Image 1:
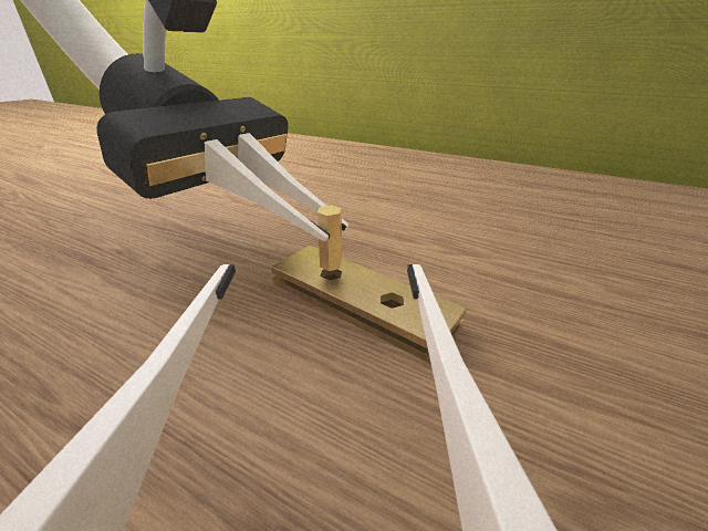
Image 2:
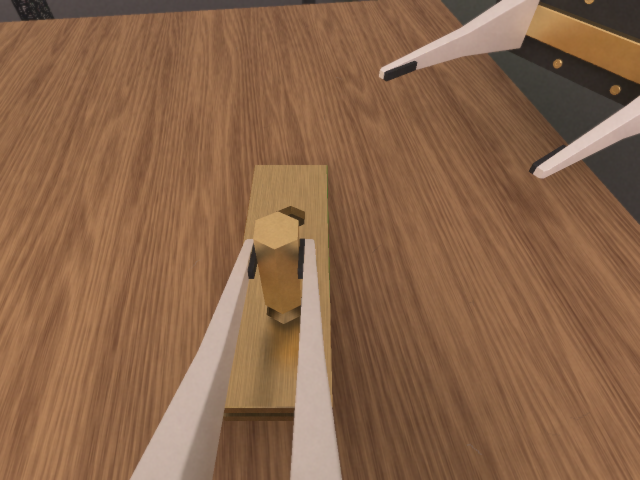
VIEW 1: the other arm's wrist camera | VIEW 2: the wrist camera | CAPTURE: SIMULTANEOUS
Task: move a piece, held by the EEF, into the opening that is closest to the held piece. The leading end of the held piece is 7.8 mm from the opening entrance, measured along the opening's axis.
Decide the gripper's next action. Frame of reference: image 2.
It's lined up and straight, so slide it straight in.
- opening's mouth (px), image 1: (331, 273)
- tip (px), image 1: (331, 264)
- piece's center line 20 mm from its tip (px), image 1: (330, 240)
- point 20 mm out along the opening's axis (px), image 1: (330, 249)
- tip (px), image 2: (283, 296)
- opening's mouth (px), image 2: (284, 306)
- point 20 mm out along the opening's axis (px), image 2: (281, 279)
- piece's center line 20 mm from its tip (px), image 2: (280, 267)
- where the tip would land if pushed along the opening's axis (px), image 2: (284, 305)
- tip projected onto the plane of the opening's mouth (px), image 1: (331, 273)
